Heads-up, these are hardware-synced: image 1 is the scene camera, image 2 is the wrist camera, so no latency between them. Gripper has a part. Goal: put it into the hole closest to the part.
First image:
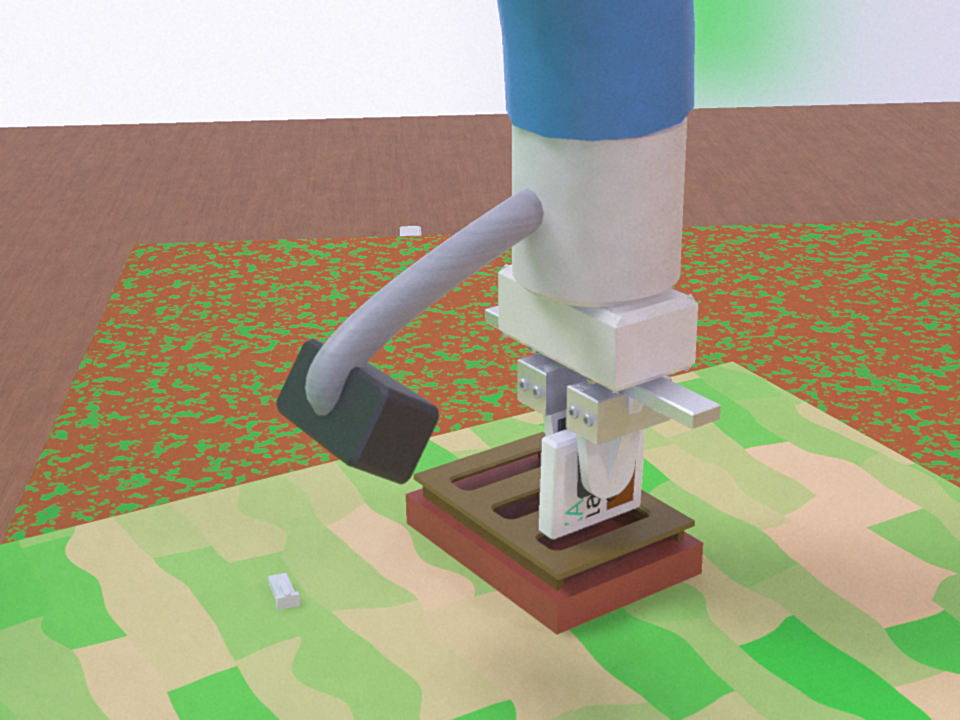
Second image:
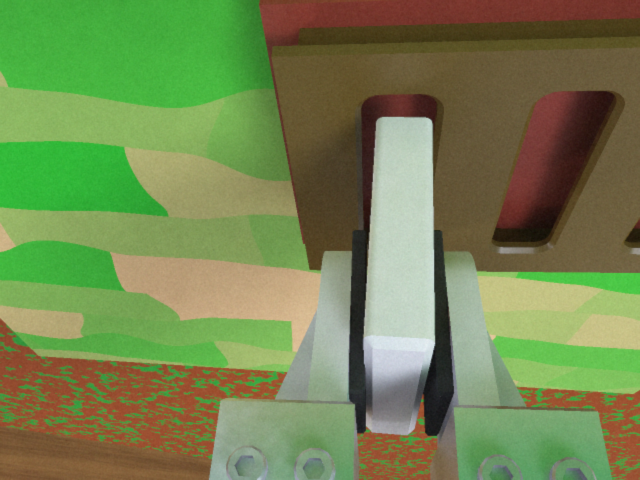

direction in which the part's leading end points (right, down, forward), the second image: [0.10, -0.84, 0.53]
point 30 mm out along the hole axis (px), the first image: (595, 454)
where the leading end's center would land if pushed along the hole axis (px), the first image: (589, 525)
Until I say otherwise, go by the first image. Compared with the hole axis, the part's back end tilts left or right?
right
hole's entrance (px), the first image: (594, 525)
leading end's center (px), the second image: (399, 193)
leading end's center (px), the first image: (590, 519)
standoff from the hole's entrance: 3 mm
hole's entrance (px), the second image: (395, 187)
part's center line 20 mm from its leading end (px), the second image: (396, 285)
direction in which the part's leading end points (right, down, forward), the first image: [-0.02, 0.90, 0.43]
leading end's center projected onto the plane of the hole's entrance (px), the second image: (398, 182)
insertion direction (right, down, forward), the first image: [0.01, 0.92, 0.40]
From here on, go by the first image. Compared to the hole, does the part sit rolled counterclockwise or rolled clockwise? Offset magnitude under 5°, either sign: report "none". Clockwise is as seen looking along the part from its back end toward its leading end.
none
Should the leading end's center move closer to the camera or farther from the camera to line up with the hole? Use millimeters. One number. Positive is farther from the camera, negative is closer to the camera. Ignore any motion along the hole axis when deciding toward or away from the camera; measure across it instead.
0
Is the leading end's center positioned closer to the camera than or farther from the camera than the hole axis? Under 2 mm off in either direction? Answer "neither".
neither
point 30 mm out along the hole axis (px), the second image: (398, 328)
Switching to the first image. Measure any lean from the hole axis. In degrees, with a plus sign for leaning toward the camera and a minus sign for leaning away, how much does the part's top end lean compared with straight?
+2°
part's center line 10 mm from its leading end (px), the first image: (591, 496)
